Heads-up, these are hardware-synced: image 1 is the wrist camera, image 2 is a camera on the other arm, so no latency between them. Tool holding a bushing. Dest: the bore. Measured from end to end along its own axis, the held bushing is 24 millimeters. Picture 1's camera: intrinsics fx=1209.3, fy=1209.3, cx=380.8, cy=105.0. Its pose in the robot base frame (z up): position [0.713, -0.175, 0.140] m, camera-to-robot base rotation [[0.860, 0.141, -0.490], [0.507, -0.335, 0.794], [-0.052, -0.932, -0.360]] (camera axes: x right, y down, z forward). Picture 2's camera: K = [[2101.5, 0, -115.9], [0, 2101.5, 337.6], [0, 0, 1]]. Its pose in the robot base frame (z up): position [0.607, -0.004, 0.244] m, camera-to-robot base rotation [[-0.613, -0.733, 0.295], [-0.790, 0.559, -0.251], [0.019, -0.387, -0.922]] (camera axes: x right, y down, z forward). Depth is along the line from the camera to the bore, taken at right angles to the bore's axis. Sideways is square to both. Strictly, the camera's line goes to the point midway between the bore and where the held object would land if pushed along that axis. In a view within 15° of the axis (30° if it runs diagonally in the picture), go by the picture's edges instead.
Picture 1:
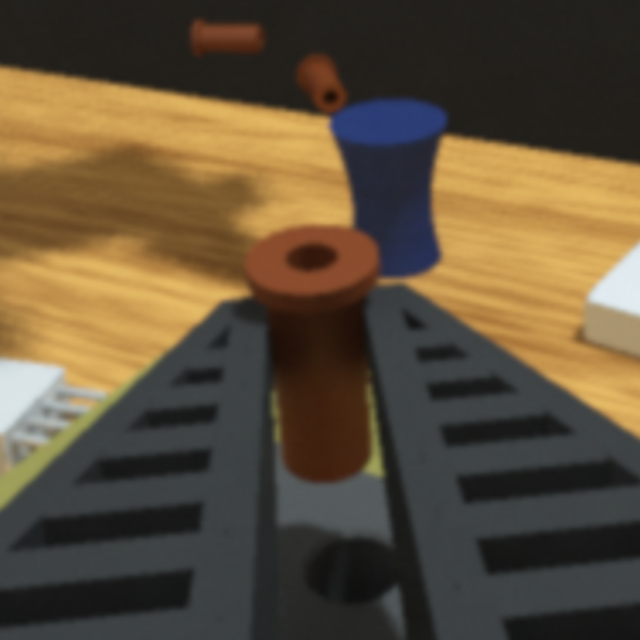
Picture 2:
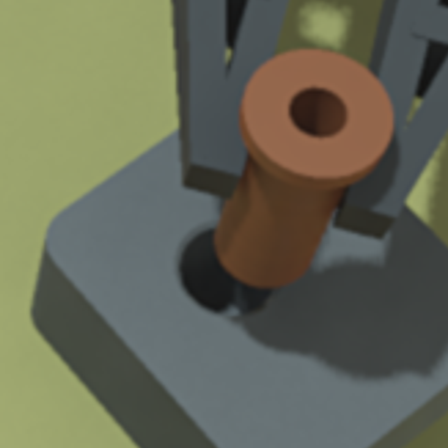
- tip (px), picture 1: [327, 452]
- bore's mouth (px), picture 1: [354, 565]
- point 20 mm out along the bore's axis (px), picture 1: [342, 407]
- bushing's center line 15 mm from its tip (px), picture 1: [317, 332]
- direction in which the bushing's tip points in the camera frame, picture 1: [0.05, 0.91, 0.41]
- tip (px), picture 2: [264, 243]
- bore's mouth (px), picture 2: [228, 268]
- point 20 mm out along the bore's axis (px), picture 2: [265, 179]
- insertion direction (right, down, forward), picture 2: [-0.02, 0.39, 0.92]
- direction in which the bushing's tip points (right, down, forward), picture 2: [-0.03, 0.43, 0.90]
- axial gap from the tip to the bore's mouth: 0.0127 m
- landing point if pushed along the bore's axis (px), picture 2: [241, 296]
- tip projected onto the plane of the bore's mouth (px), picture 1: [335, 549]
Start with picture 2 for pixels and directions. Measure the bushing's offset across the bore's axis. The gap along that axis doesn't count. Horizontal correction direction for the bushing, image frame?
left
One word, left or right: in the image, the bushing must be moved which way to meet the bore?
left
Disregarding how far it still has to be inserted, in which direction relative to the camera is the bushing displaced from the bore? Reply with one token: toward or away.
toward
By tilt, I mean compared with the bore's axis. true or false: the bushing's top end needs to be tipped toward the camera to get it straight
true
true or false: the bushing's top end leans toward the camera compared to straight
false
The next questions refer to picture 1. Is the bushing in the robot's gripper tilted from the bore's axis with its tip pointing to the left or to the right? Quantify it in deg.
0.1° left
